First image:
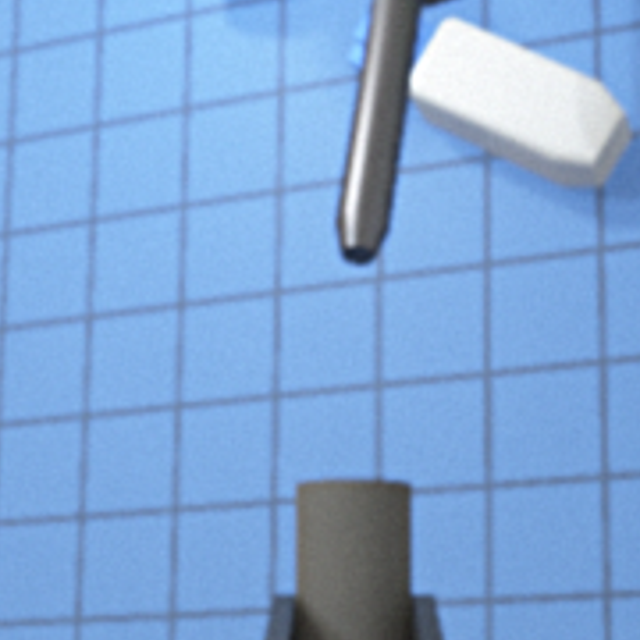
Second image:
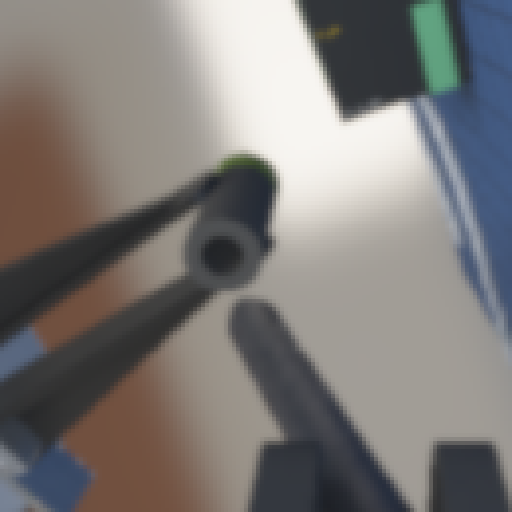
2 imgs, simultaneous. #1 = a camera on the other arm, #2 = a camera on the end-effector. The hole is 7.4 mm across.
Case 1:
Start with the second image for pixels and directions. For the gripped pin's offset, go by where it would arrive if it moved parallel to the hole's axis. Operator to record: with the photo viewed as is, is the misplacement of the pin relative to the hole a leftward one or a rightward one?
Rightward
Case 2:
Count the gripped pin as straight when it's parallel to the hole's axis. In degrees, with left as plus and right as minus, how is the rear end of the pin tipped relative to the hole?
-17°
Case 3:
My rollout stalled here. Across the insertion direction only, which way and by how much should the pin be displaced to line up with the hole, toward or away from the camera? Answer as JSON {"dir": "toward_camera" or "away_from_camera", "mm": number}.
{"dir": "away_from_camera", "mm": 7.5}
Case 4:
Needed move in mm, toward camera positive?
-7.5 mm
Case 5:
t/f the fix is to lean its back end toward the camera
false
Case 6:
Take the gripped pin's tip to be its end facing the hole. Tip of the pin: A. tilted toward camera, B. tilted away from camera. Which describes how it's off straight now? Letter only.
B
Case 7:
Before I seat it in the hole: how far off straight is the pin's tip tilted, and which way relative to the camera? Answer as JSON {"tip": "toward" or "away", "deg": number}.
{"tip": "away", "deg": 11}
